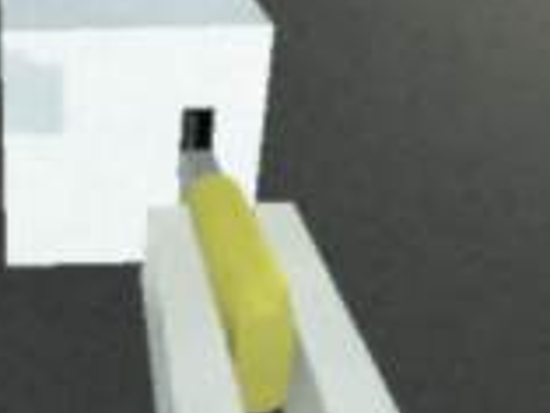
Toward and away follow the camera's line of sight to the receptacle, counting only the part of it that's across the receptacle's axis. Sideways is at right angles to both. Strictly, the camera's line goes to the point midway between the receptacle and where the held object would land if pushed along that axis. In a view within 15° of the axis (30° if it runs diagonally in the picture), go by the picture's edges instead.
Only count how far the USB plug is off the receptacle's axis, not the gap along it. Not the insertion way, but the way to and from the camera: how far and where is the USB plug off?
6 mm too close to the camera

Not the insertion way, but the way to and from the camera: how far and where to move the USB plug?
6 mm farther from the camera

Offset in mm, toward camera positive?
6 mm

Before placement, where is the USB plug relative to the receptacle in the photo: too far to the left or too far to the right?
It's too far to the left.

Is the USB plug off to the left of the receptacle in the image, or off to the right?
It's off to the left.

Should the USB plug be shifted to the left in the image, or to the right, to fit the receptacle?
It should be shifted to the right.
